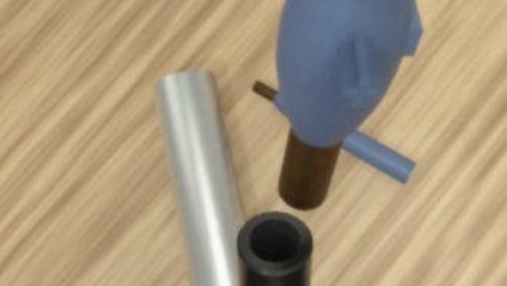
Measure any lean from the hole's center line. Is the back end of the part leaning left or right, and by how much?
Right, 7°

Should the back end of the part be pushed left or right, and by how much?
Left, 7°

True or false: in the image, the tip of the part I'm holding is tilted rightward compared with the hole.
False

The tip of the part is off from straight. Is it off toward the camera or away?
away

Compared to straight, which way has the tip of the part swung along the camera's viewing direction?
Away from the camera

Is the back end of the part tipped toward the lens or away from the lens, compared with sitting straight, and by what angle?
Toward the lens, 4°

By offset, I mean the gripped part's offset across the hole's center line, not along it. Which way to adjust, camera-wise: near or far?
Near.

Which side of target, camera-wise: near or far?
Far.

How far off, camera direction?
2.7 mm too far from the camera.

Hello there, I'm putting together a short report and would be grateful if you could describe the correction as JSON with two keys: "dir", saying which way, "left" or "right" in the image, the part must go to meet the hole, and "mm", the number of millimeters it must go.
{"dir": "left", "mm": 3.2}
